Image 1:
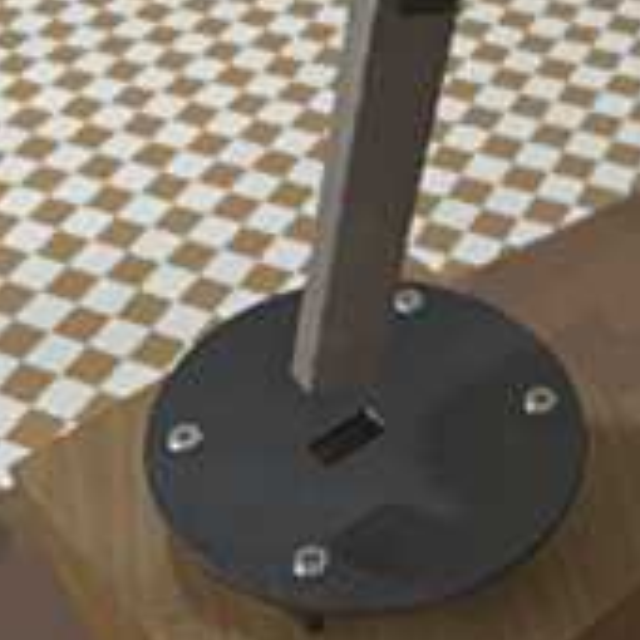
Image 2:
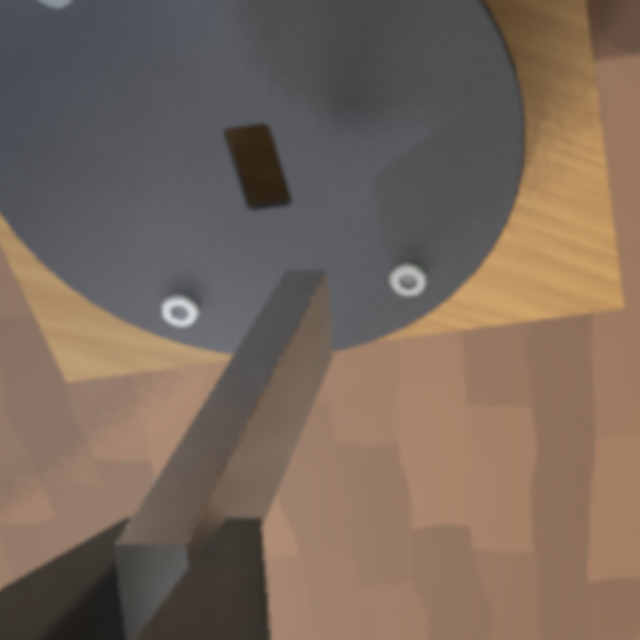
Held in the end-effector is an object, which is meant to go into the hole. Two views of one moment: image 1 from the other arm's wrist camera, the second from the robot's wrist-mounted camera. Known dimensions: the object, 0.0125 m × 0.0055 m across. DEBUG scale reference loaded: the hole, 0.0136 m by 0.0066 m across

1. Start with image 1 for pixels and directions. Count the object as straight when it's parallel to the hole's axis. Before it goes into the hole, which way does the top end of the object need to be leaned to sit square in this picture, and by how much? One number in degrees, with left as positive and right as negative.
13°

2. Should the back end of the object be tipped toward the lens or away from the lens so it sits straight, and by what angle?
Toward the lens, 9°

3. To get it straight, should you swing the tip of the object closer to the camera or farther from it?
farther

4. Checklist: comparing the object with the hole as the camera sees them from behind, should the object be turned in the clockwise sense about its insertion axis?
No

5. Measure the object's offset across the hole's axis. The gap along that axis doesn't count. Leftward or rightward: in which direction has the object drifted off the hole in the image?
Leftward

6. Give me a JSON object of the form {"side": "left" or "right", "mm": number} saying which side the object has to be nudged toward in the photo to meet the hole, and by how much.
{"side": "right", "mm": 0.9}

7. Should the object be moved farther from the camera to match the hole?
Yes

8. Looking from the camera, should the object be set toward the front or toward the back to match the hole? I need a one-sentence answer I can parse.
It should be set toward the back.

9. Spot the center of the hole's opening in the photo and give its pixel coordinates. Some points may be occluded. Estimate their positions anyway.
(347, 437)

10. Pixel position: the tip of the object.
(335, 374)

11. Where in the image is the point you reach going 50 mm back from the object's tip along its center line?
(400, 30)

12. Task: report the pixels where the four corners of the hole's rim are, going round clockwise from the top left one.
(305, 446), (364, 408), (388, 428), (329, 468)

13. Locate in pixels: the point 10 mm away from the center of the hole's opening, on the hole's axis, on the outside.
(343, 398)

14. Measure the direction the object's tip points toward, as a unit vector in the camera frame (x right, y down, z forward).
[-0.20, 0.71, 0.68]

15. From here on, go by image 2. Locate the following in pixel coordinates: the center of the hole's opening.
(258, 168)

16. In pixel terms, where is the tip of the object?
(308, 315)

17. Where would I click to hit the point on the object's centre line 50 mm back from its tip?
(208, 513)

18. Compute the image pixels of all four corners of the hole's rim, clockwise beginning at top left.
(222, 129), (268, 123), (293, 205), (249, 211)

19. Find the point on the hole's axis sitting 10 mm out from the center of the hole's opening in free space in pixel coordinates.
(246, 204)

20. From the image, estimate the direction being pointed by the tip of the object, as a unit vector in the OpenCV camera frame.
[0.00, -0.33, 0.94]

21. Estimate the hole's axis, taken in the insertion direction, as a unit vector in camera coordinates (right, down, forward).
[-0.03, -0.58, 0.82]

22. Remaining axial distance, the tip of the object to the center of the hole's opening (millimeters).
27.6 mm

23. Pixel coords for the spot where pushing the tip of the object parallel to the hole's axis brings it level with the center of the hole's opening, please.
(332, 203)

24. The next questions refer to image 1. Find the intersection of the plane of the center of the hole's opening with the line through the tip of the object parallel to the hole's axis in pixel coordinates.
(346, 489)
